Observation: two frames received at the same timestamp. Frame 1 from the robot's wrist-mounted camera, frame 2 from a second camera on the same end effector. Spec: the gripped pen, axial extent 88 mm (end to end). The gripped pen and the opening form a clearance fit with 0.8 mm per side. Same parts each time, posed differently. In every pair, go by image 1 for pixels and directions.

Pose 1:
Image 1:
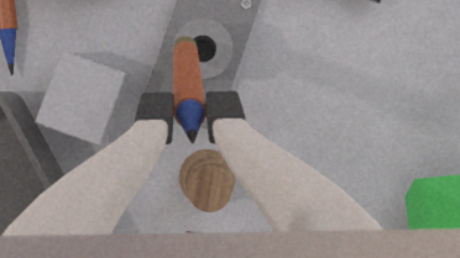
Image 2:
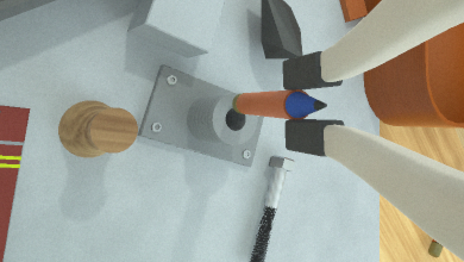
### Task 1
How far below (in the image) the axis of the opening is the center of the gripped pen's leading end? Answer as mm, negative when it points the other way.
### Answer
0
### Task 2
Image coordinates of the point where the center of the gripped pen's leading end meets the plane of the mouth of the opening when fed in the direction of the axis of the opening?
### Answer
[185, 47]

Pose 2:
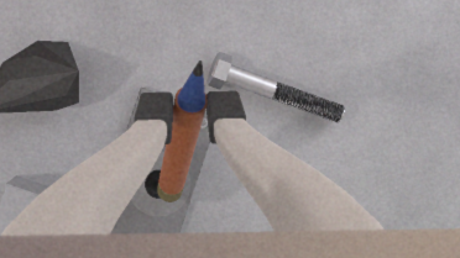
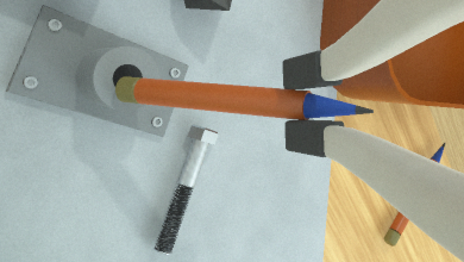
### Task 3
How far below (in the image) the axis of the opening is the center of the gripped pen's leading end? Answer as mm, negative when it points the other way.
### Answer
+2
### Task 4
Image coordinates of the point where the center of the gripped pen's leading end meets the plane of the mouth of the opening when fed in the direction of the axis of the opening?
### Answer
[169, 190]

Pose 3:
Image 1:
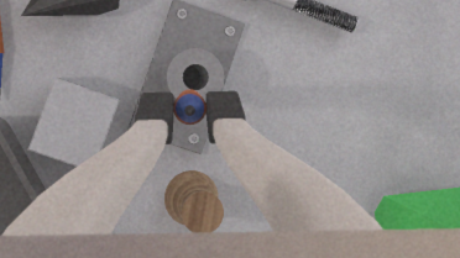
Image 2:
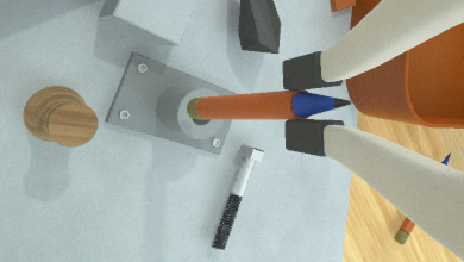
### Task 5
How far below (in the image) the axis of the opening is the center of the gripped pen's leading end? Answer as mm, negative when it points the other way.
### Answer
+9
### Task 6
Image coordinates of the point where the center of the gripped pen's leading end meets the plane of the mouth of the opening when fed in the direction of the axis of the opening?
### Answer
[185, 100]

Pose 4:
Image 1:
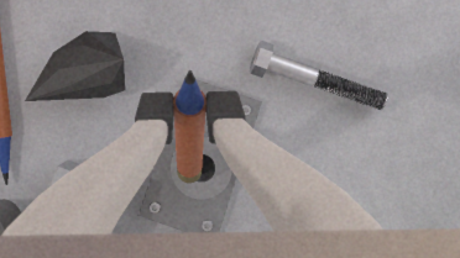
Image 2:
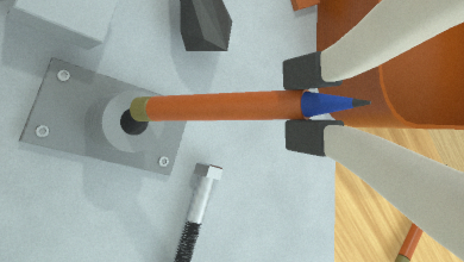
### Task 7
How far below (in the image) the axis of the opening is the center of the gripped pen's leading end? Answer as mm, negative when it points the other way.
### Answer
+1
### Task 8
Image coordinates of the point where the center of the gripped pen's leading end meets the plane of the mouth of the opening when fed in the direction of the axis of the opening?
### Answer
[189, 169]

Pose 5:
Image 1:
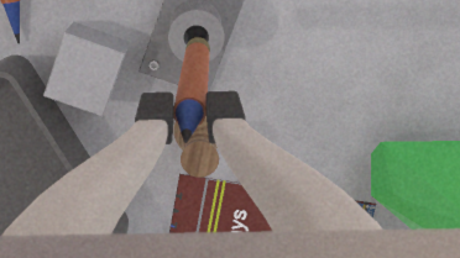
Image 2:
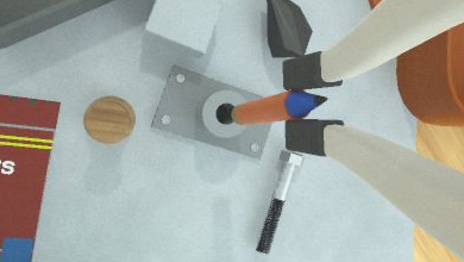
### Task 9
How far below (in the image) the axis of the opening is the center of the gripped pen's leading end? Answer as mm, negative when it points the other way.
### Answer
-1
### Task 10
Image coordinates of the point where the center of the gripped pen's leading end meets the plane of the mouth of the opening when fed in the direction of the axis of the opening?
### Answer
[197, 34]
